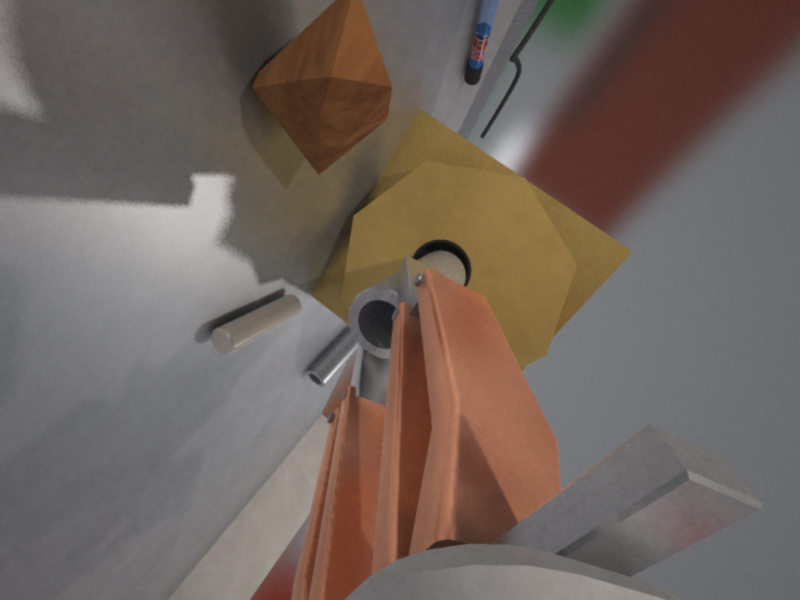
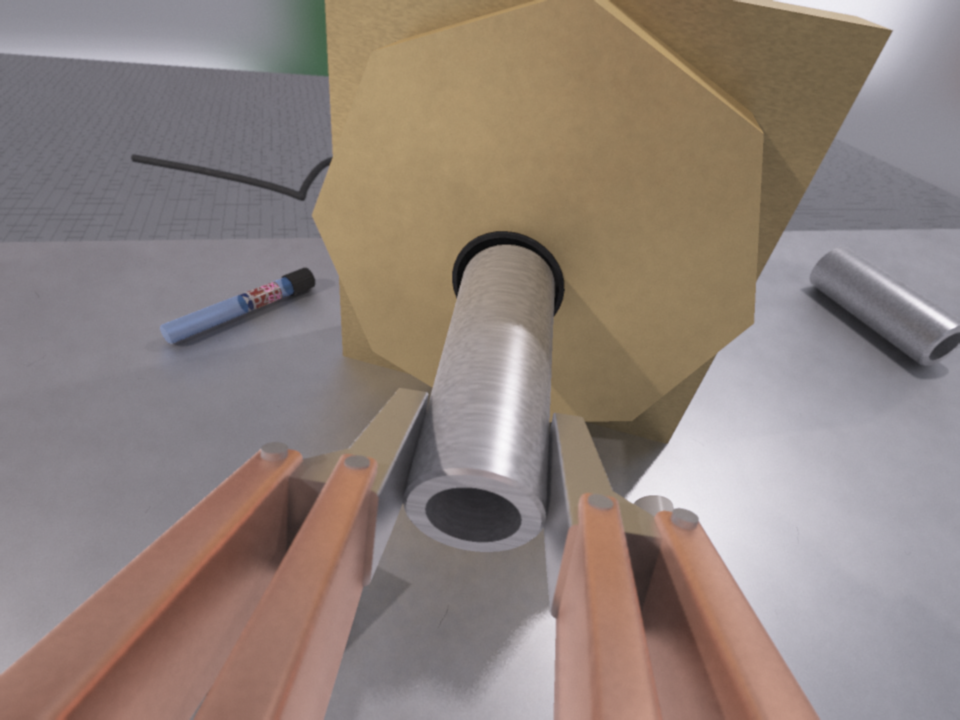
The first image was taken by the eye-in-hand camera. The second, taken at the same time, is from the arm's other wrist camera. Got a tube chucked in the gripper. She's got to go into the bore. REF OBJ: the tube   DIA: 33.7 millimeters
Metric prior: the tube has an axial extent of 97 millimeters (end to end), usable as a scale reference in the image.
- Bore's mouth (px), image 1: (439, 270)
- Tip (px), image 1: (441, 275)
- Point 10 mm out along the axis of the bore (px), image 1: (437, 272)
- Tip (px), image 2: (508, 286)
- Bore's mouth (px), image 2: (506, 286)
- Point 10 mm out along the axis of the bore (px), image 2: (500, 300)
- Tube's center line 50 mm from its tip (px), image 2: (494, 379)
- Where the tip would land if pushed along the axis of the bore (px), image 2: (510, 281)
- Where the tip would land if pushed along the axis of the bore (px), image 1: (442, 274)
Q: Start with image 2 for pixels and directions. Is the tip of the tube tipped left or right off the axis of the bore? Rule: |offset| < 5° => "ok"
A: Left
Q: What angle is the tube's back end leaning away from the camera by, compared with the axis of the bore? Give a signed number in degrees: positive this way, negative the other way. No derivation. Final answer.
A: 1
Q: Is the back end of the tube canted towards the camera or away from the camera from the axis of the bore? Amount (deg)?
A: Away, 1°
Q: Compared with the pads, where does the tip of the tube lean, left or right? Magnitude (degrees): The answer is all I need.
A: 0°
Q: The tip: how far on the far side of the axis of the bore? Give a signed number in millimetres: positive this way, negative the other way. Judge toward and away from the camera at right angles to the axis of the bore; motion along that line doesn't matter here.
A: -2.9
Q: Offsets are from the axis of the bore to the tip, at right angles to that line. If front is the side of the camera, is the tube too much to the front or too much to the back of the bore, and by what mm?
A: Too much to the front, 2.9 mm.
